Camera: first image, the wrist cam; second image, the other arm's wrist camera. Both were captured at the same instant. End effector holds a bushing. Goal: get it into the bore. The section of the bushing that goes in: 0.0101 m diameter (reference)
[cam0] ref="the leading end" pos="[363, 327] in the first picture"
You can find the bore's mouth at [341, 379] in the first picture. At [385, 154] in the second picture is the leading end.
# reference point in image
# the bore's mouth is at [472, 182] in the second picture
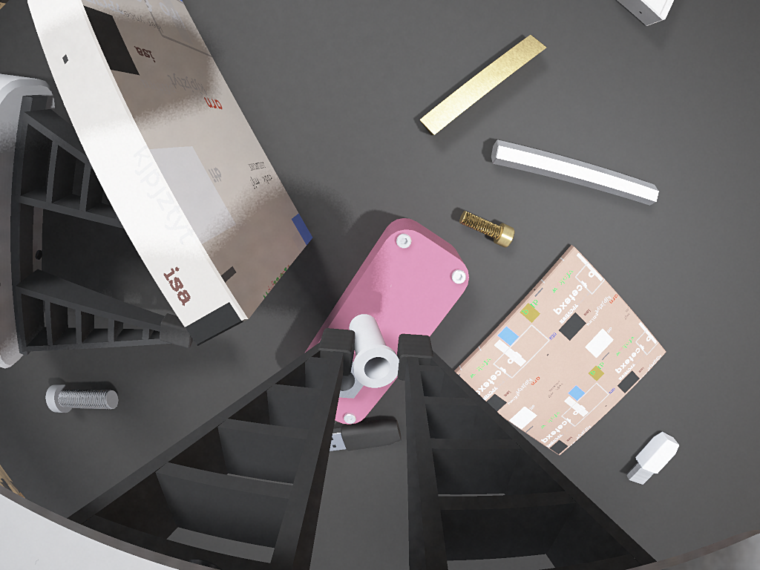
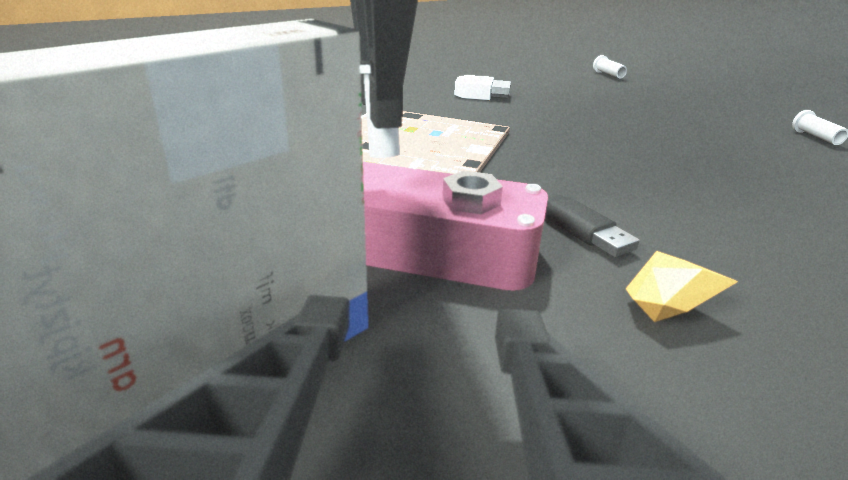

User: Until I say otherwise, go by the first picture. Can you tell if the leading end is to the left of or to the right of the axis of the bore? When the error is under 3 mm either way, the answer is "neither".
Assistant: right

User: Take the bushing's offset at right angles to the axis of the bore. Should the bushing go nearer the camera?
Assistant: No

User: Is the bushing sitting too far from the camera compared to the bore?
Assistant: No

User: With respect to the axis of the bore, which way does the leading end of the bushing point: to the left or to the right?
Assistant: left
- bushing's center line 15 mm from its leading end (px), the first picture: [370, 347]
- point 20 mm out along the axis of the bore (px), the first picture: [335, 409]
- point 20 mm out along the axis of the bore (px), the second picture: [477, 125]
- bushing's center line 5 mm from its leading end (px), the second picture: [384, 139]
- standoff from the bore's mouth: 8.6 mm
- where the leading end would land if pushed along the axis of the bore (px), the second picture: [385, 178]
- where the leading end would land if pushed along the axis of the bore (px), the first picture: [364, 317]
